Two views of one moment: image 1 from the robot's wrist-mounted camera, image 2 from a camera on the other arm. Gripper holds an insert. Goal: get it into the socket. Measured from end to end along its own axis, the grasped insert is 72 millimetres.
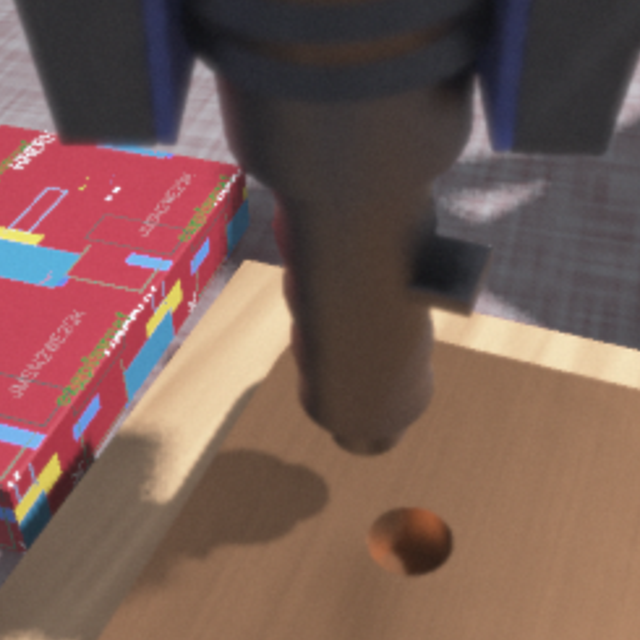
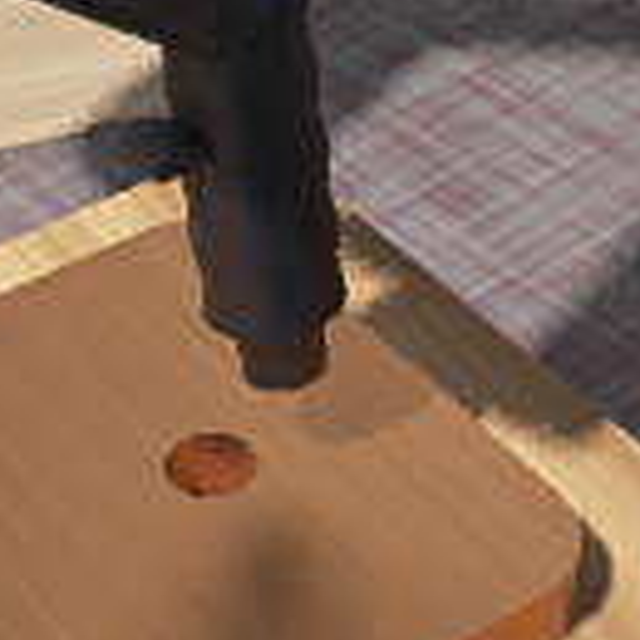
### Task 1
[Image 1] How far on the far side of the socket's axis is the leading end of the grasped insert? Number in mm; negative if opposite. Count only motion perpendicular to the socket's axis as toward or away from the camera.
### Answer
5.4

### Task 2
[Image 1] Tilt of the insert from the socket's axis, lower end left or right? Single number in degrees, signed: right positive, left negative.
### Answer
2

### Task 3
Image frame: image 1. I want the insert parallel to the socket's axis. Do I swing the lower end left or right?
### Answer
left

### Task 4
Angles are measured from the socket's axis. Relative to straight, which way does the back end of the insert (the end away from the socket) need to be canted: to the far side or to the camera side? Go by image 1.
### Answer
Far side

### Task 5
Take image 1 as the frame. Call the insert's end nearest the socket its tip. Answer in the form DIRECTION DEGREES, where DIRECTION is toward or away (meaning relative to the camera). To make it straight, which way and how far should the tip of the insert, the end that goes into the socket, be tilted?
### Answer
toward 10
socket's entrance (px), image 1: (410,540)
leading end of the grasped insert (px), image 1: (367,424)
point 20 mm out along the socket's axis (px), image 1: (417,409)
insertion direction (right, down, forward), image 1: [0.00, 0.78, 0.62]
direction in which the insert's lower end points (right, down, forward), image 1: [0.04, 0.66, 0.75]
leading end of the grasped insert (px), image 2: (284,368)
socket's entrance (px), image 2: (211,465)
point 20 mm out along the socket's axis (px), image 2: (204,309)
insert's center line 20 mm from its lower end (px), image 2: (256,182)
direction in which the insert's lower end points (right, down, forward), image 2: [0.15, 0.78, 0.61]
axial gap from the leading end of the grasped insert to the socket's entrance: 12.1 mm
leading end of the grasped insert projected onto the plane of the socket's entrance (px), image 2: (285,459)
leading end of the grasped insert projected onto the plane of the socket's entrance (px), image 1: (366,499)
